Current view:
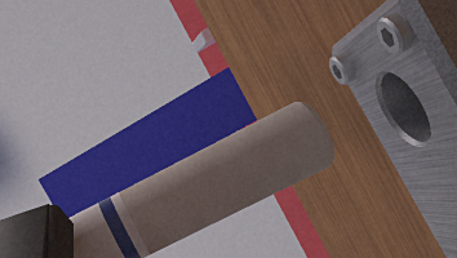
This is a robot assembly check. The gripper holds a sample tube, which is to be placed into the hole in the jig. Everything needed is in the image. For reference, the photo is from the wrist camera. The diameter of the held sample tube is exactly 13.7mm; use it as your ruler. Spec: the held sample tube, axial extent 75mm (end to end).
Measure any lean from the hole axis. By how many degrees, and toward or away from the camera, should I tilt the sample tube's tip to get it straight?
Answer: 2 degrees, toward the camera.

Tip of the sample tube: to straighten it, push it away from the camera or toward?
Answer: Toward

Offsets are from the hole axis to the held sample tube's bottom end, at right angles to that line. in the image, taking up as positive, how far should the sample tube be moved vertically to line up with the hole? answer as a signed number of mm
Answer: -3.9 mm

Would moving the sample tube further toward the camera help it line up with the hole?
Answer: No

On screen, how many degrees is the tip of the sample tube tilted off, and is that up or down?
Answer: 2°, down

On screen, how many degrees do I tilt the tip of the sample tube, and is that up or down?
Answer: 2°, up
